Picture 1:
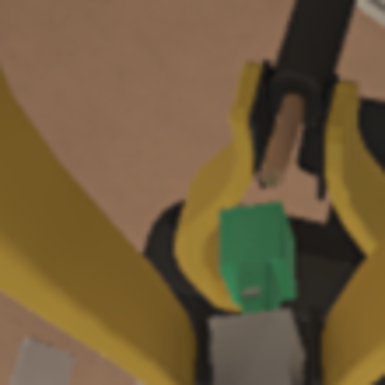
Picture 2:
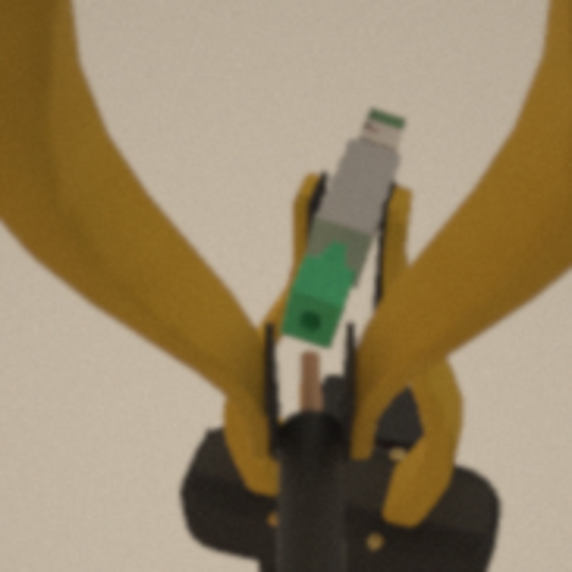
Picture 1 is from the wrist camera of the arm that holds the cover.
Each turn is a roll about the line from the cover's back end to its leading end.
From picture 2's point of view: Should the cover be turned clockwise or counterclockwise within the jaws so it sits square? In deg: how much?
11 degrees counterclockwise
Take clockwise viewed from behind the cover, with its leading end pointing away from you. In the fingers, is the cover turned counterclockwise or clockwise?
counterclockwise
